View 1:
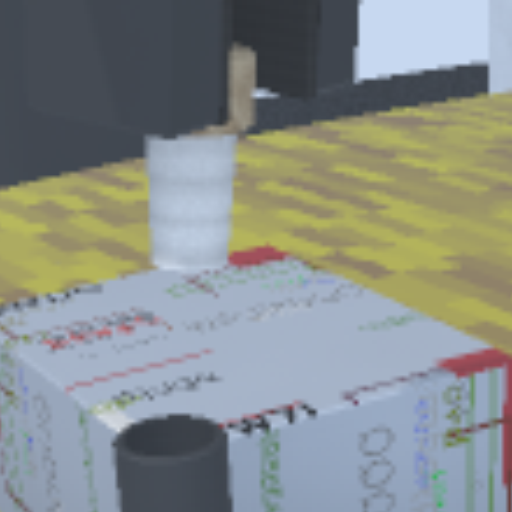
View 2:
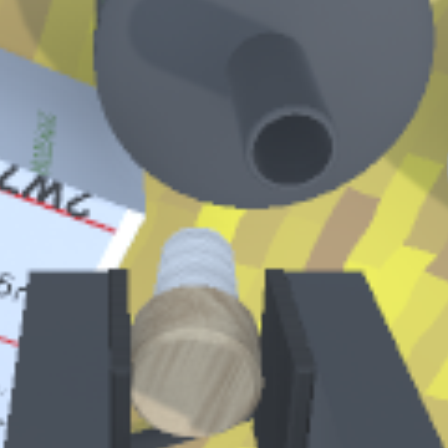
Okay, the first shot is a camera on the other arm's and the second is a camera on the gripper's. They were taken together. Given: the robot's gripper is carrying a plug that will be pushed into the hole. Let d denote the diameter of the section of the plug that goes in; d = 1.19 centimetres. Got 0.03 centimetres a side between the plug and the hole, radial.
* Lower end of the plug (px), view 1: x=189, y=262
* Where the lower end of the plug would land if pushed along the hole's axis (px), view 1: x=199, y=385
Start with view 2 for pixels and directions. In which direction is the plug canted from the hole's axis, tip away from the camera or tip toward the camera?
Away
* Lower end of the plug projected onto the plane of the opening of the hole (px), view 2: x=188, y=192
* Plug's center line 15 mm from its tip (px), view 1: x=191, y=155
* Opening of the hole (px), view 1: x=169, y=436
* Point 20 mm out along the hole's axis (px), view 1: x=156, y=292
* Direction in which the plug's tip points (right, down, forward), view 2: [0.03, -0.50, 0.86]
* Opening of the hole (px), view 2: x=292, y=150
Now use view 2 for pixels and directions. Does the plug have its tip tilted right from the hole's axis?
Yes
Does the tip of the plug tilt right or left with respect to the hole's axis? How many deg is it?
Right, 4°
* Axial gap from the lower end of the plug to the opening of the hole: 18.5 mm
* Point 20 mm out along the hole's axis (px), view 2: x=313, y=218
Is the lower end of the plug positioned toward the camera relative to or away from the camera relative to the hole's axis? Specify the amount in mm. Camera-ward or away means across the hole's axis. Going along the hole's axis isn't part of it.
Away, 3.4 mm
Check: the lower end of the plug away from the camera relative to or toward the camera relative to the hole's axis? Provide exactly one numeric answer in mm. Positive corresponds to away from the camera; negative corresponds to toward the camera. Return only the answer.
3.4
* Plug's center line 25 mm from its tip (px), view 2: x=194, y=364
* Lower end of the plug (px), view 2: x=197, y=258
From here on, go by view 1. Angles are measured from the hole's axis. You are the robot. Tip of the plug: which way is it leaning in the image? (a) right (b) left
b
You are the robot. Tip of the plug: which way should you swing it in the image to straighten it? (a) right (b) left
a
